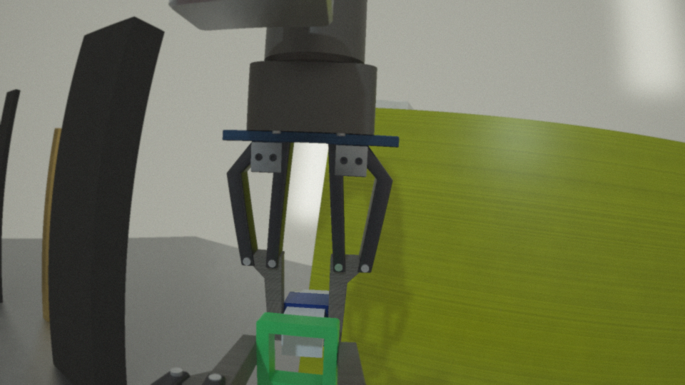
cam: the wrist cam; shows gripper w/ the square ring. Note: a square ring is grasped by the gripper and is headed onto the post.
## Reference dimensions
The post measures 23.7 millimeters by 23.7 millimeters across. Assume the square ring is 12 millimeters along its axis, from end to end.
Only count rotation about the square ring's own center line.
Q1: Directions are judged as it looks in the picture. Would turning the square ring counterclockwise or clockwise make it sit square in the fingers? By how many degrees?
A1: 0°
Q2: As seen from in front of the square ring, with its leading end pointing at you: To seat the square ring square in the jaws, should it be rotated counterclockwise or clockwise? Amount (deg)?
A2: 0°
